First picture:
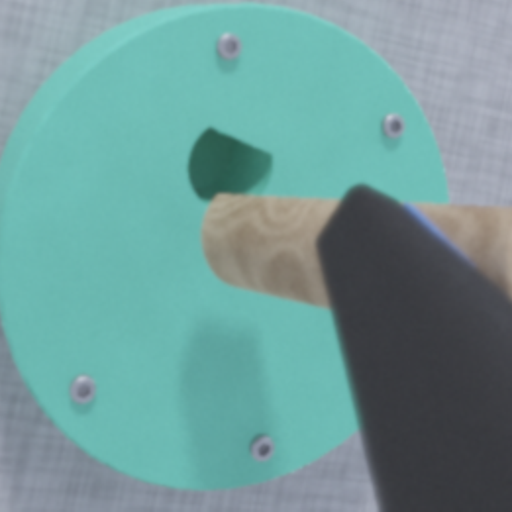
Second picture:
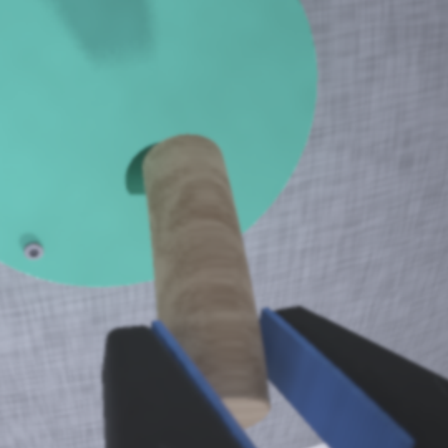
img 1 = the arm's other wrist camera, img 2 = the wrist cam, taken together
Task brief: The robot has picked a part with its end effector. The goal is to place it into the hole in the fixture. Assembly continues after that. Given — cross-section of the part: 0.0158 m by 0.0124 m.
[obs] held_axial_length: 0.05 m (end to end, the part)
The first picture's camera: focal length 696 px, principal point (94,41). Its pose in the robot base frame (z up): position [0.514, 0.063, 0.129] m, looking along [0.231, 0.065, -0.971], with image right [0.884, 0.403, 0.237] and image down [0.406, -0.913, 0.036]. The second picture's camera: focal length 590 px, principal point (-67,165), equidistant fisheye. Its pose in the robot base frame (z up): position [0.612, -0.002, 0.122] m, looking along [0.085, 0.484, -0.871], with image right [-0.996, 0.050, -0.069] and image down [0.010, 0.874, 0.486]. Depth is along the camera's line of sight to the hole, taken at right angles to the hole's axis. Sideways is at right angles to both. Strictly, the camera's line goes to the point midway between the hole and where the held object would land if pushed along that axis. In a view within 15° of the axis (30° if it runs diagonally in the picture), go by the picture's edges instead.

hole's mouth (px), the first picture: (231,165)
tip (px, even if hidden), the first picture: (241,235)
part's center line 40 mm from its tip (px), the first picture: (467,264)
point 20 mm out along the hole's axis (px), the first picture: (288,193)
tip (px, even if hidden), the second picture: (183,163)
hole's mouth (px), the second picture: (161,175)
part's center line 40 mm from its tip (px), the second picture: (211,354)
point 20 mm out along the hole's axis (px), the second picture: (188,229)
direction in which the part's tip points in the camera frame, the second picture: [0.16, -0.70, 0.69]
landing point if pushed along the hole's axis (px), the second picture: (166,135)
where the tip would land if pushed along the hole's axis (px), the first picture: (211,215)

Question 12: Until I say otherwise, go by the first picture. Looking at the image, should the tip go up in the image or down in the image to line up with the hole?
up

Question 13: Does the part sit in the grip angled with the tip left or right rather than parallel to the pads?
left

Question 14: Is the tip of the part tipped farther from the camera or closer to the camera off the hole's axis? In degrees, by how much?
closer, 5°

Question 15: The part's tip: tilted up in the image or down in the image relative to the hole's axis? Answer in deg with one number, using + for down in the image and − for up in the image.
16

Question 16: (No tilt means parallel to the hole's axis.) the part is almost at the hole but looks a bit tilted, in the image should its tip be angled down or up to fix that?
its tip should be angled up.

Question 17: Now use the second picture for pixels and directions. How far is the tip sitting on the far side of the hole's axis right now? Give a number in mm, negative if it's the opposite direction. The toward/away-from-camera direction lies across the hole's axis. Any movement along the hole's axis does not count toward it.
-8.0

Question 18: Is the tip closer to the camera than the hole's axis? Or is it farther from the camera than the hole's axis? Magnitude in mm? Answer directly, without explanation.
closer, 8.0 mm
